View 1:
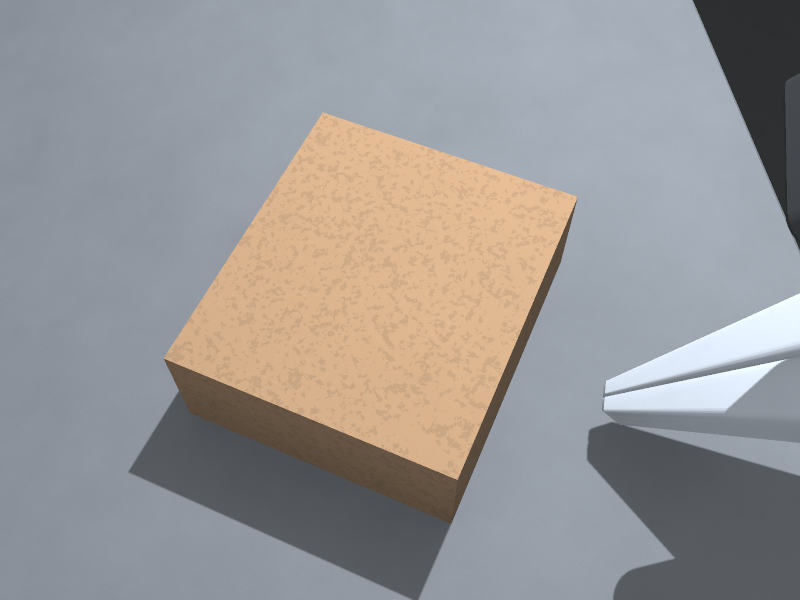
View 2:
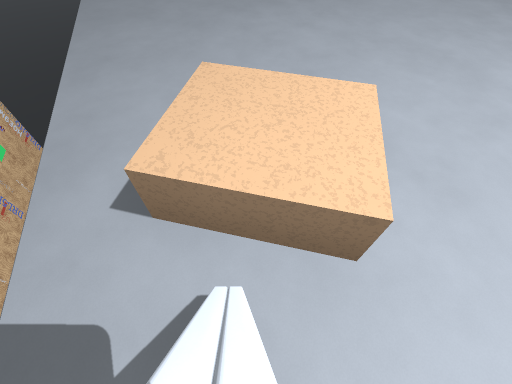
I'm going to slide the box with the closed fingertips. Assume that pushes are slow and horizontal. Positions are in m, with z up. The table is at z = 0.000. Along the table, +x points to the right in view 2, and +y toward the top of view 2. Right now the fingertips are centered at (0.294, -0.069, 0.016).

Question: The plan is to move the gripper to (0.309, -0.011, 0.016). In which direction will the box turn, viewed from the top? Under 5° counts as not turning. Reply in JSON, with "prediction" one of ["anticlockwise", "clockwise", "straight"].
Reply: {"prediction": "straight"}
